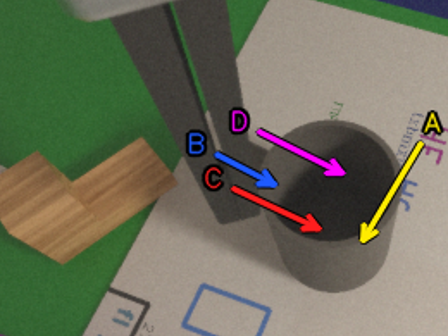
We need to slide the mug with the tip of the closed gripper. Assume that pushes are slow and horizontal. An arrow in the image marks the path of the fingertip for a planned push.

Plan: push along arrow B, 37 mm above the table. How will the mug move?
It slides along with almost no turn.
